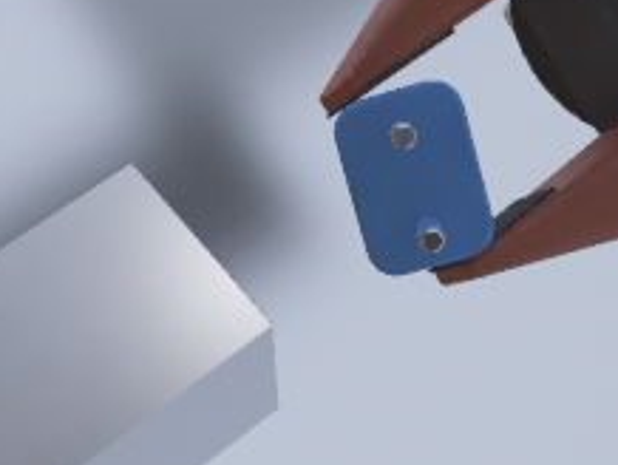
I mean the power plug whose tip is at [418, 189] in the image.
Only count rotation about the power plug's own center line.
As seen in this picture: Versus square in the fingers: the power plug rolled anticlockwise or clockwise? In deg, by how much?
18° clockwise
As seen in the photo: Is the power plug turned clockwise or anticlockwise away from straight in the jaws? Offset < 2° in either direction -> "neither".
clockwise
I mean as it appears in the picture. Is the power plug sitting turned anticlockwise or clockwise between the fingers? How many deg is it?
18° clockwise
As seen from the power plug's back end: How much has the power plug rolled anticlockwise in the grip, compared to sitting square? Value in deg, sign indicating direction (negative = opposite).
18
